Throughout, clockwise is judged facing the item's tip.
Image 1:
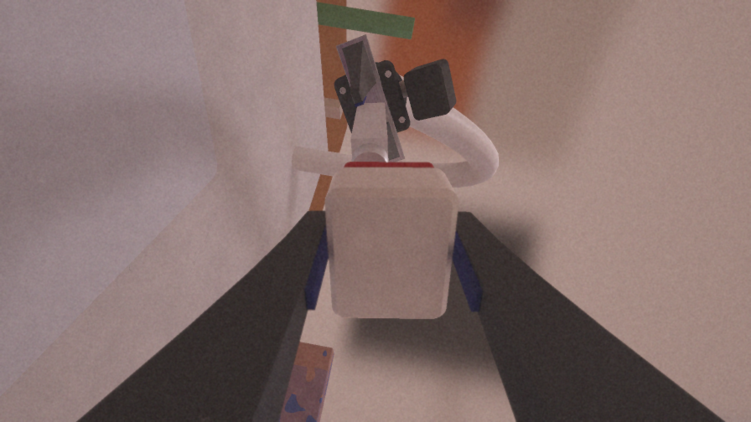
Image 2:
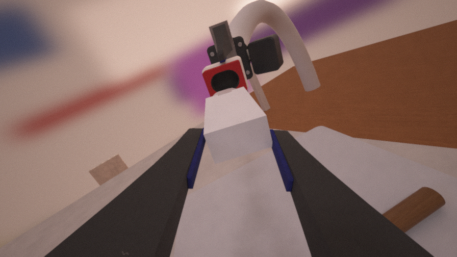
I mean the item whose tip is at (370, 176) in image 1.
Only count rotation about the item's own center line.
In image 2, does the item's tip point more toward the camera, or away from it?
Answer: Away
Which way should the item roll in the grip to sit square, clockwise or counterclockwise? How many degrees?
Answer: Counterclockwise, 17°
